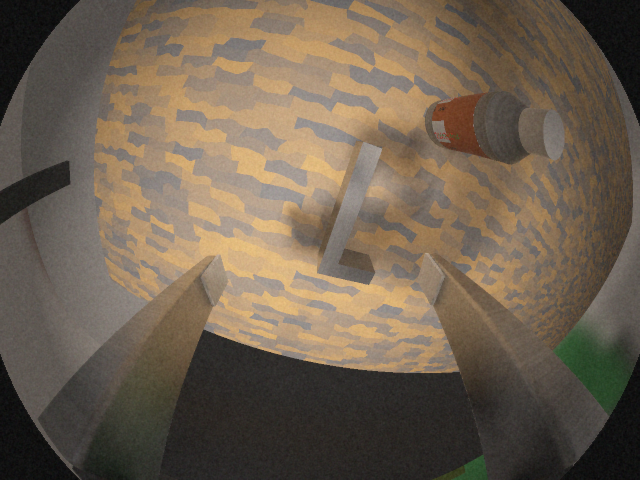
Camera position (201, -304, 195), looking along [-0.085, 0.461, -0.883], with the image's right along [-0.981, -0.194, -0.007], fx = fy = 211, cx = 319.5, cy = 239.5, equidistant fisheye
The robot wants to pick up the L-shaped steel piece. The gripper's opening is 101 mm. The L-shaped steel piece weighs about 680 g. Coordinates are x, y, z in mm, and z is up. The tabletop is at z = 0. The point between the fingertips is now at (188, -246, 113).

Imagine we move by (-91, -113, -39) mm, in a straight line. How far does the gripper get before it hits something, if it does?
About 88 mm

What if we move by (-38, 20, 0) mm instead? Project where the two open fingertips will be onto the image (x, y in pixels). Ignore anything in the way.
(292, 309) and (454, 300)

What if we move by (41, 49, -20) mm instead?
(191, 292) and (322, 299)

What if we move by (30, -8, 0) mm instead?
(175, 244) and (373, 243)

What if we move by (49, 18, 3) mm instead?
(156, 276) and (320, 285)

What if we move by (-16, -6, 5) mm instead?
(251, 272) and (453, 268)

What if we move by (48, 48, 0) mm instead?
(171, 307) and (311, 320)

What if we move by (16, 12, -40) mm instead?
(225, 244) and (370, 243)

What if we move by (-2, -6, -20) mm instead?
(241, 240) and (414, 238)
